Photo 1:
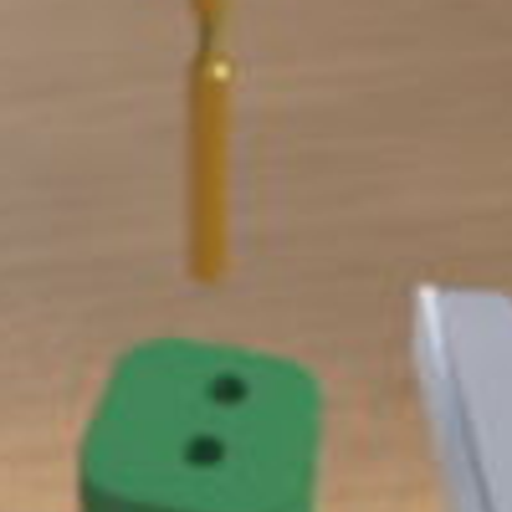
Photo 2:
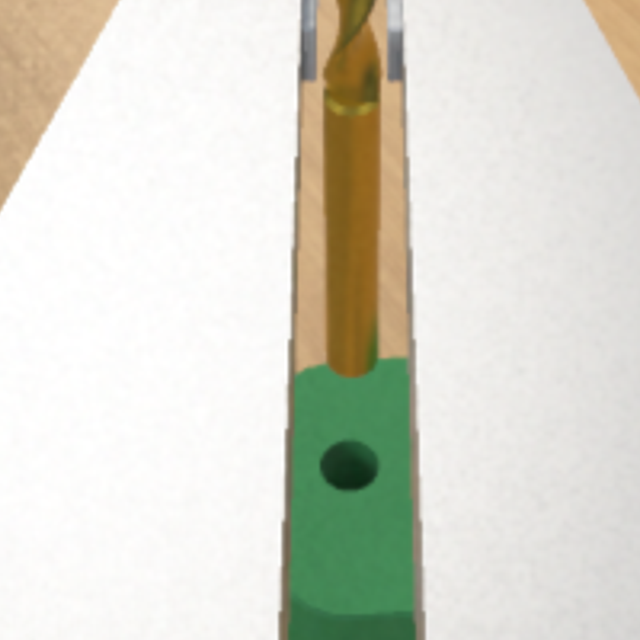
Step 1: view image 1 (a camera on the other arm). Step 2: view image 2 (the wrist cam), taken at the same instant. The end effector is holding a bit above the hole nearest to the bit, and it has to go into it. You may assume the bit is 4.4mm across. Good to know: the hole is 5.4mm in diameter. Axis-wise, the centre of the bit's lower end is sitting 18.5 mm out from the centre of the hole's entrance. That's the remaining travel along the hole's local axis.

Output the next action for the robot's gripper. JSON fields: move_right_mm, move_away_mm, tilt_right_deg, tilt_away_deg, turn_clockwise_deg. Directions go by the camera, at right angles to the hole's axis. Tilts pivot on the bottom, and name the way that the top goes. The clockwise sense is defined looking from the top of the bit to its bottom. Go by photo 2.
{"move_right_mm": -0.2, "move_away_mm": 2.8, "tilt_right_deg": 0, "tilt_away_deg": 0, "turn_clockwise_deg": 0}
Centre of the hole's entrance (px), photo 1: (226, 389)
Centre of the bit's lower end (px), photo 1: (205, 274)
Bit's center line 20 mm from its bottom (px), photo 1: (207, 142)
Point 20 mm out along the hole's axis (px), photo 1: (228, 268)
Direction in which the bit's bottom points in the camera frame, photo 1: [0.04, 0.75, 0.66]
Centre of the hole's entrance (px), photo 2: (349, 465)
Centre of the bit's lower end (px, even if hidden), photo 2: (352, 359)
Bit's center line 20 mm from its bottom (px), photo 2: (352, 195)
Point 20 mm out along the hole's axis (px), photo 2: (349, 320)
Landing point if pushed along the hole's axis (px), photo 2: (352, 492)
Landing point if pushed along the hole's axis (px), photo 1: (204, 385)
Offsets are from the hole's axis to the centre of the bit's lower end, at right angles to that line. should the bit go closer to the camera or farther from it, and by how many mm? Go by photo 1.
closer to the camera, 0.7 mm
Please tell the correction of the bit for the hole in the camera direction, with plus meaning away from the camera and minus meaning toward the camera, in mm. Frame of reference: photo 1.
-0.7 mm
